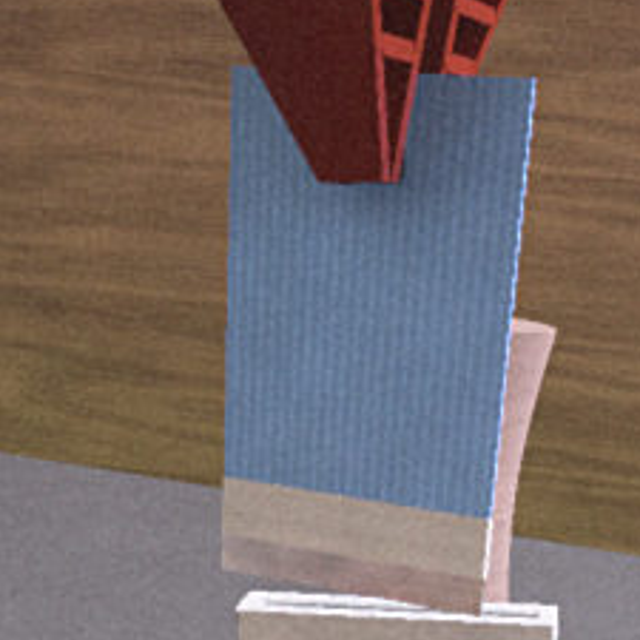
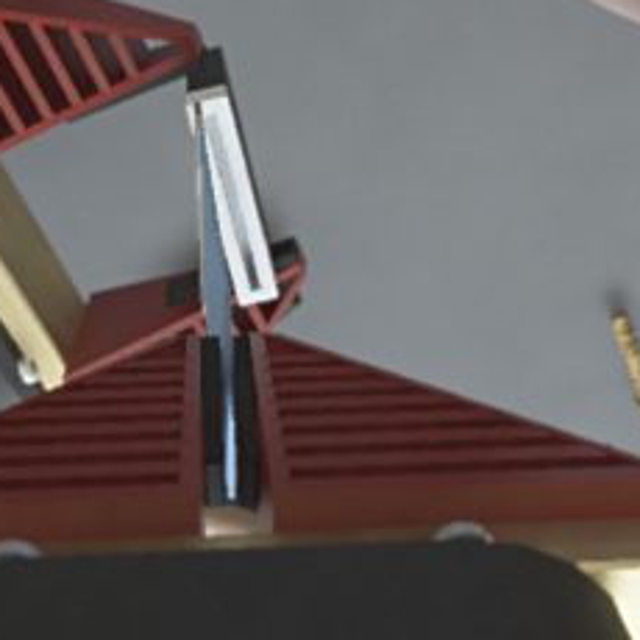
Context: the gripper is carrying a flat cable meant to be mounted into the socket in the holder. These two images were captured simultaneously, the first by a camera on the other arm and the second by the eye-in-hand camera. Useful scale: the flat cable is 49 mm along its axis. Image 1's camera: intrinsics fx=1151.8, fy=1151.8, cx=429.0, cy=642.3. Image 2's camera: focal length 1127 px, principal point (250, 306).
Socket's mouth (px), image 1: (397, 607)
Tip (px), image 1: (347, 591)
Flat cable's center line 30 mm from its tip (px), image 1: (365, 291)
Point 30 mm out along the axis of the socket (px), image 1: (394, 320)
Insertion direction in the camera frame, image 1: [0.00, 0.93, 0.36]
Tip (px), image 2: (200, 194)
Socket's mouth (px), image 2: (233, 206)
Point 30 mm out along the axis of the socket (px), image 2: (243, 306)
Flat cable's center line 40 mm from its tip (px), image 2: (223, 355)
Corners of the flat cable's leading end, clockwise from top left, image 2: (193, 104), (200, 103), (205, 276), (199, 277)
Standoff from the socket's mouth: 3 mm
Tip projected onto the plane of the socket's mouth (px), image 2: (199, 185)
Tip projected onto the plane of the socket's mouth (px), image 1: (348, 618)

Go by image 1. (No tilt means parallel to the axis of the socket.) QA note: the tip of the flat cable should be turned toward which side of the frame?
Right

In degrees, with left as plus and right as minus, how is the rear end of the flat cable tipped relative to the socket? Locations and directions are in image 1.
-4.5°

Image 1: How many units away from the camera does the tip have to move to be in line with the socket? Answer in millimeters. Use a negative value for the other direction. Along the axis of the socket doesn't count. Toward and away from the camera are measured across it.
3

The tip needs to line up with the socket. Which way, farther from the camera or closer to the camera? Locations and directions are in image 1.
Farther

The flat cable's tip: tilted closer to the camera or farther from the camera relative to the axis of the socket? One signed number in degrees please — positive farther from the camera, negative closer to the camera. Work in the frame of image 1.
-1.4

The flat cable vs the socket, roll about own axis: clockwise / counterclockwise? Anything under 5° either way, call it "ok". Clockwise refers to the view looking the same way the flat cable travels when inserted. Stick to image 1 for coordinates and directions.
Clockwise

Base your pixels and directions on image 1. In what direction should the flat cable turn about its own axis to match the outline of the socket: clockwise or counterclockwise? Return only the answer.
Counterclockwise
